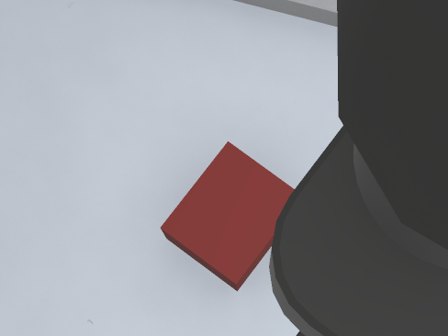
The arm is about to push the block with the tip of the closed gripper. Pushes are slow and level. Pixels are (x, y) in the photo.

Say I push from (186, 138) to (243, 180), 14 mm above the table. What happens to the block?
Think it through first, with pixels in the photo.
In the photo, it goes mostly right.
The center of mass is at (232, 217).
The push's line passes above the center of mass.
Pushing right, above the center of mass, turns it clockwise.
Answer: It slides, and turns clockwise by about 25° (seen from above).
